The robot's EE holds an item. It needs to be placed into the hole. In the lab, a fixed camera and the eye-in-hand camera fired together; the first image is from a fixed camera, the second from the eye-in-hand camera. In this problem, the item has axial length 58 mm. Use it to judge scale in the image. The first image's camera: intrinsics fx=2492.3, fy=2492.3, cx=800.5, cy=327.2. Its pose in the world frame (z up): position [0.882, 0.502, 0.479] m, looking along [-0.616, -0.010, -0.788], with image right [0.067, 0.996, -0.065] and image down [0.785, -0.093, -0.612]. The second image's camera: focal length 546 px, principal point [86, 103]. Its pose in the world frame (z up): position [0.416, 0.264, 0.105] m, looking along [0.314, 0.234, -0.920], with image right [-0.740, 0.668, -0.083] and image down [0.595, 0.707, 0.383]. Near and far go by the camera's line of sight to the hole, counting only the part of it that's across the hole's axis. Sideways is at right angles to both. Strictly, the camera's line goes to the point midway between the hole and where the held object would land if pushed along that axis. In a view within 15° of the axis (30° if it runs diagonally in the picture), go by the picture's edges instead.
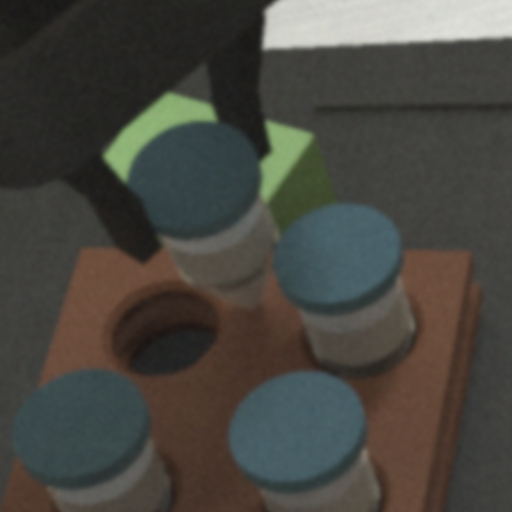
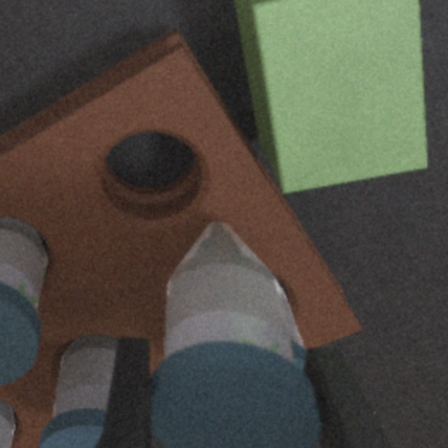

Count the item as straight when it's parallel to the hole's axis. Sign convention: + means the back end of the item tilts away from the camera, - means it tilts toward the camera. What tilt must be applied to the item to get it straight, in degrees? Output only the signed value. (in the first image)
+6
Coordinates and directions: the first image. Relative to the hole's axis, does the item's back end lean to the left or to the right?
left
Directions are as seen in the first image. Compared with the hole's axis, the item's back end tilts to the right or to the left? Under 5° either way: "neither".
neither
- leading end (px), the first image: [250, 298]
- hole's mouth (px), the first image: [163, 328]
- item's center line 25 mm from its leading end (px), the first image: [226, 246]
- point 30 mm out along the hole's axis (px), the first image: [132, 256]
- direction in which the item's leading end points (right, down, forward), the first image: [0.06, 0.52, 0.85]
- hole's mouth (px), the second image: [151, 181]
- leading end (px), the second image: [218, 230]
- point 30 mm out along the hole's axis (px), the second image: [154, 247]
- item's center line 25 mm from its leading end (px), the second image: [223, 296]
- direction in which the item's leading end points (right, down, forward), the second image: [0.17, -0.44, 0.88]
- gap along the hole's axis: 2.6 mm
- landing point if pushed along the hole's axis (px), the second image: [217, 225]
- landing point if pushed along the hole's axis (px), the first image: [253, 304]
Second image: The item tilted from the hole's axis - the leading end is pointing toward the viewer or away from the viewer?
toward
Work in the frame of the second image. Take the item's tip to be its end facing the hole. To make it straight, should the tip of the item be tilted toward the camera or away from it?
The tip should be tilted 3° away from the camera.
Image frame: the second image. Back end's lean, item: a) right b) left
b
